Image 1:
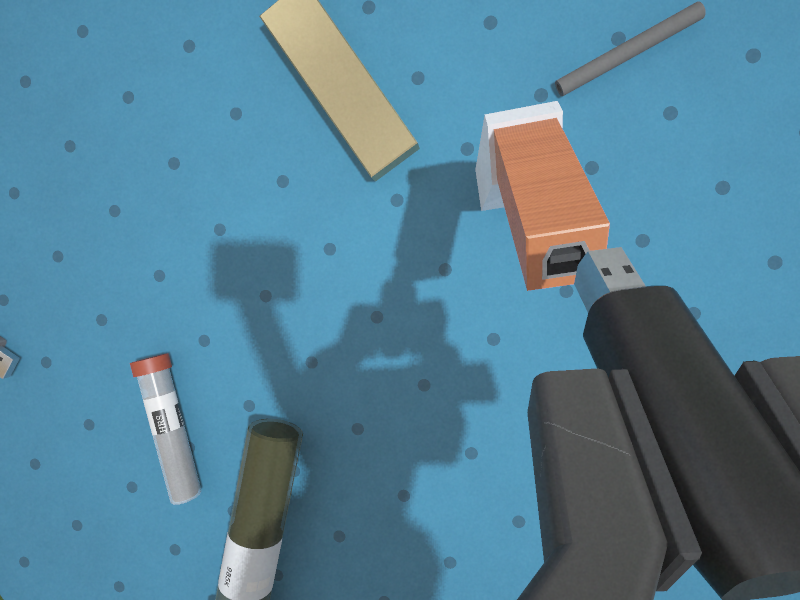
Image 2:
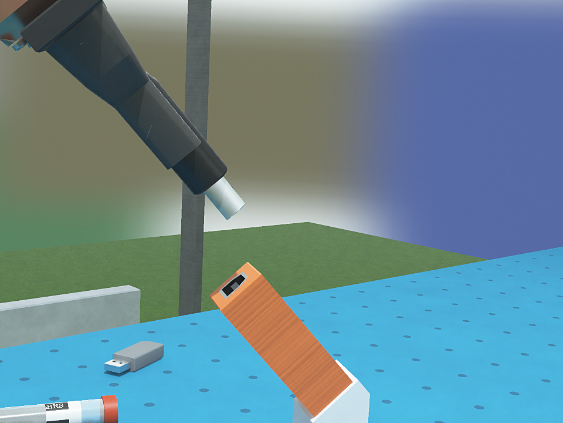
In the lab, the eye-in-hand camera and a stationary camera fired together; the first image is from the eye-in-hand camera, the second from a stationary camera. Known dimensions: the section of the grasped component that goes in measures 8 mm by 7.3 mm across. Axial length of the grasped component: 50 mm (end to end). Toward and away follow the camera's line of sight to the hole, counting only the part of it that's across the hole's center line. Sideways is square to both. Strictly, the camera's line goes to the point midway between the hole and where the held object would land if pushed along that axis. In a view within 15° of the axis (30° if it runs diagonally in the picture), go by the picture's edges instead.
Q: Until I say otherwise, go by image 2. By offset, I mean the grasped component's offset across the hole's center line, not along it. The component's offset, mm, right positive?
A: 14.9 mm

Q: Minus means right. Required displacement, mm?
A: 14.9 mm

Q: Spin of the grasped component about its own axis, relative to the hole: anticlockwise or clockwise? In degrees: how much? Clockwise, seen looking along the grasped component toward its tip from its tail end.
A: 6.1° clockwise

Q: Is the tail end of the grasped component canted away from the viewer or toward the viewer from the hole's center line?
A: toward
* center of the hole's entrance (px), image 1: [566, 260]
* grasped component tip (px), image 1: [599, 264]
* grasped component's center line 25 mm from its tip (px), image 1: [665, 383]
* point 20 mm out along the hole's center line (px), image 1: [591, 329]
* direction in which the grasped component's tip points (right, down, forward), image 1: [-0.08, -0.70, 0.71]
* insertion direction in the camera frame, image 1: [-0.01, -0.71, 0.70]
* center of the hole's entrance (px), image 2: [233, 284]
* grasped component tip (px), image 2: [234, 209]
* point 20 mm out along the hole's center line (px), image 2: [192, 237]
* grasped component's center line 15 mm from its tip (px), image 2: [203, 172]
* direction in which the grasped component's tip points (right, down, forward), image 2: [0.58, 0.73, 0.36]
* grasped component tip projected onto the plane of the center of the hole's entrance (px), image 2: [270, 253]
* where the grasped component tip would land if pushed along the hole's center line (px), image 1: [573, 203]

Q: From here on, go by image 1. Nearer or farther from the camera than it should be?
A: nearer

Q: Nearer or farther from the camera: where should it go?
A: farther
